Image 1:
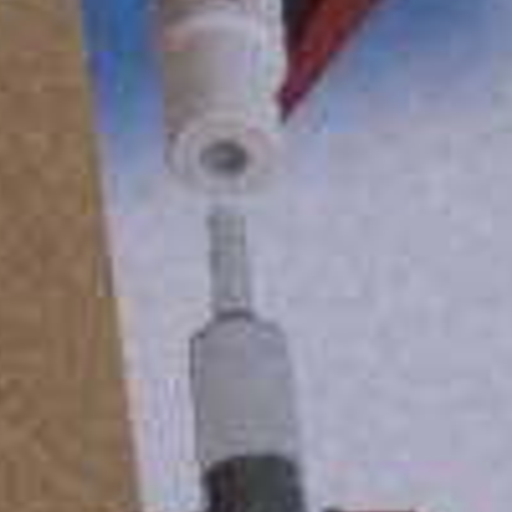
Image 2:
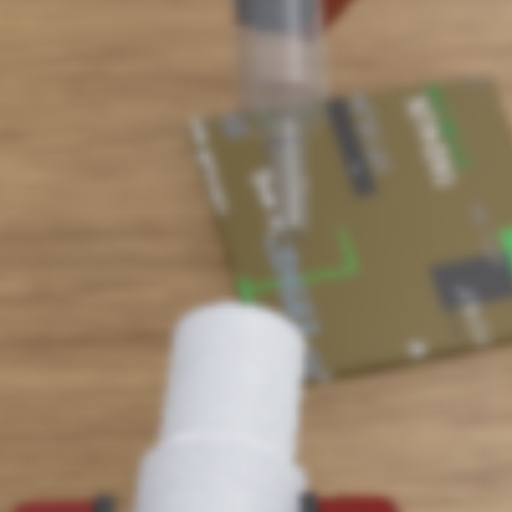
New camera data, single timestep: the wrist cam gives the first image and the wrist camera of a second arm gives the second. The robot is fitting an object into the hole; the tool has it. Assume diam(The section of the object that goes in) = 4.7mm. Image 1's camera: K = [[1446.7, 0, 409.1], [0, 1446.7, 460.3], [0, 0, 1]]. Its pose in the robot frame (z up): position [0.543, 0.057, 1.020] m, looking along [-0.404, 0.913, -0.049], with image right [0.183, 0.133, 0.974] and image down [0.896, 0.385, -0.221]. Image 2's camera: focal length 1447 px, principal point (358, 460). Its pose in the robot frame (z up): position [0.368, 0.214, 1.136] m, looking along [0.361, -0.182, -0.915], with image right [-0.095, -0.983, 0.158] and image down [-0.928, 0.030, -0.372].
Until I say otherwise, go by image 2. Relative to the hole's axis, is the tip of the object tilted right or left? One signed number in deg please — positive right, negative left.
8
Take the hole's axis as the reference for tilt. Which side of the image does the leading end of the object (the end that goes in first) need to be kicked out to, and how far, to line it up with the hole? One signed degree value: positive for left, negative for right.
8°
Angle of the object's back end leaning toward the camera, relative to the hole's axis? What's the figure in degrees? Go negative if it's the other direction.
1
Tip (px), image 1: (224, 216)
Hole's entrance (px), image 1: (224, 158)
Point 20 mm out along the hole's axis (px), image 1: (231, 286)
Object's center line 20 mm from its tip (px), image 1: (241, 371)
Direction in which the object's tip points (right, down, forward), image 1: [-0.14, -0.89, 0.43]
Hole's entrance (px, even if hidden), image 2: (240, 337)
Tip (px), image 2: (290, 235)
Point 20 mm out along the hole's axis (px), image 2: (258, 184)
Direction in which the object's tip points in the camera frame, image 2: [0.07, 0.91, -0.40]
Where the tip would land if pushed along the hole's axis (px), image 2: (279, 339)
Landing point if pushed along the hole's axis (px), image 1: (220, 132)
